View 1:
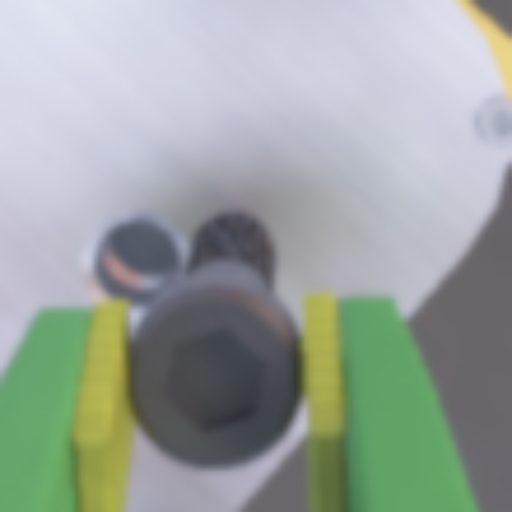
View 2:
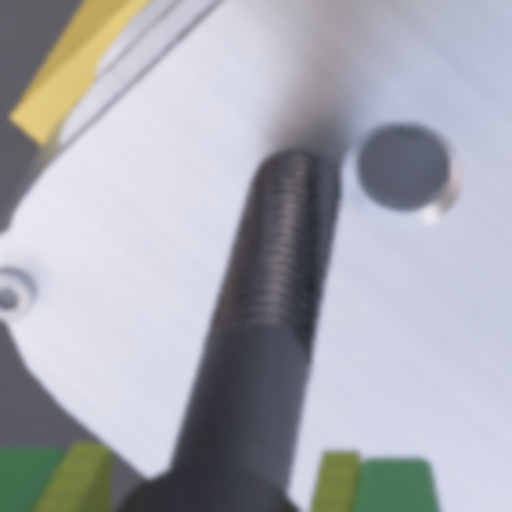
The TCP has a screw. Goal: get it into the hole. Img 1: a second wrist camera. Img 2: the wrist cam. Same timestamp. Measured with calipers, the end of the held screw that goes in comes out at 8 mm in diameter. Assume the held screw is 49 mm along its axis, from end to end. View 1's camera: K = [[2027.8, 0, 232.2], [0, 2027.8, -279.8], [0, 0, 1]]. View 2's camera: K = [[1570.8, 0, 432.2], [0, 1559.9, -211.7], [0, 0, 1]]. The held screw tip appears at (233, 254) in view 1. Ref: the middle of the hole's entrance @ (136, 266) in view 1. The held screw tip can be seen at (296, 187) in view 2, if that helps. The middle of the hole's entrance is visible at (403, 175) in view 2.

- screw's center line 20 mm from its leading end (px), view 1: (226, 297)
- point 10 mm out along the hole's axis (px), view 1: (128, 287)
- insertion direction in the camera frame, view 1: [0.03, 0.09, 1.00]
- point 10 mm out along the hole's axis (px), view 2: (396, 238)
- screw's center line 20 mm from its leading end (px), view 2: (264, 325)
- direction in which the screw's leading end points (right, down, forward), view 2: [0.03, -0.25, 0.97]
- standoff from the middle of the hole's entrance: 1 mm
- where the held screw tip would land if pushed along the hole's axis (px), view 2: (297, 182)
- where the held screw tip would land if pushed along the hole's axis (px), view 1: (233, 252)
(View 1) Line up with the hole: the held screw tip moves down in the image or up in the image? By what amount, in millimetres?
1 mm down
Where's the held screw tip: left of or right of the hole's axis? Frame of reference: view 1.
right
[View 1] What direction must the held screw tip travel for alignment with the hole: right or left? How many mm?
9 mm left
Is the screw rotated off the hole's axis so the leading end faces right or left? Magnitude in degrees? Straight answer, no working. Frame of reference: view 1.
0.0 degrees
